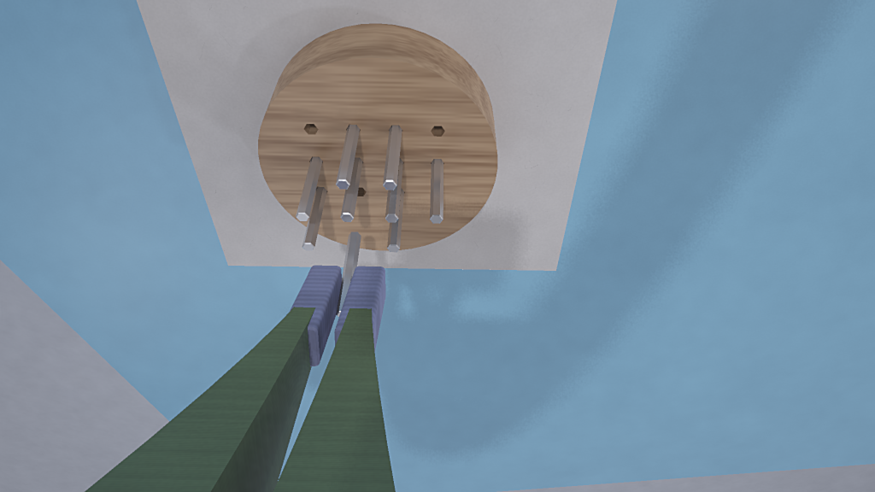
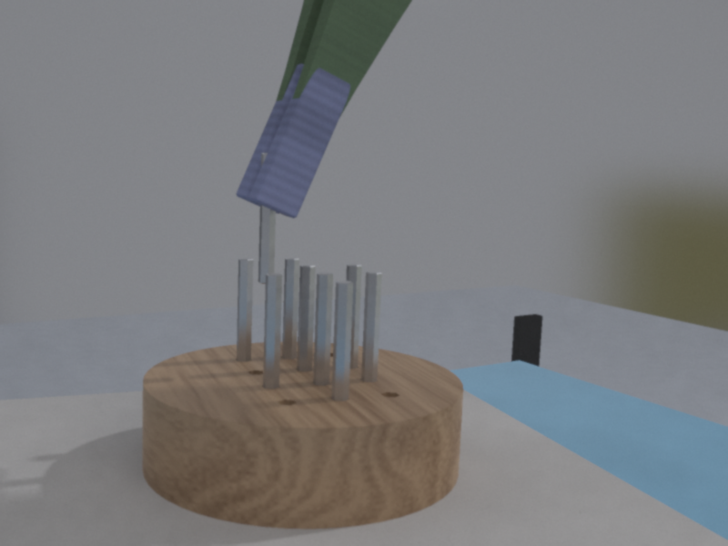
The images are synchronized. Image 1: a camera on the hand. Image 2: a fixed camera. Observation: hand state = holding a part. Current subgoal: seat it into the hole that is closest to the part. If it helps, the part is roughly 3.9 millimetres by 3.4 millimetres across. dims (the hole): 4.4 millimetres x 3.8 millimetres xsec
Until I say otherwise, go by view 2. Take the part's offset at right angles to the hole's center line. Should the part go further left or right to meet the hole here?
left
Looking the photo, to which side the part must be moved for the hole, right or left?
Left
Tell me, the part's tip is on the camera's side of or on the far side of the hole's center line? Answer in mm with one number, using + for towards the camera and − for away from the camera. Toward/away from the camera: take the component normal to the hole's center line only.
+0.5
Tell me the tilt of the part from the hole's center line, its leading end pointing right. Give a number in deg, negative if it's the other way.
0
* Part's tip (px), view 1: (354, 235)
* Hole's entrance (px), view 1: (359, 191)
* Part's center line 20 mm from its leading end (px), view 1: (347, 284)
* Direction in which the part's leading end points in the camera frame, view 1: [0.00, -0.71, 0.71]
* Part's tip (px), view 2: (265, 282)
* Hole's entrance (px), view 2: (256, 372)
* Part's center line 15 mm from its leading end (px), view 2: (267, 220)
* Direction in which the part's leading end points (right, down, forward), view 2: [-0.04, 0.99, 0.15]
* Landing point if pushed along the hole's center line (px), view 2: (263, 373)
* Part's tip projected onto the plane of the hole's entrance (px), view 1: (362, 188)
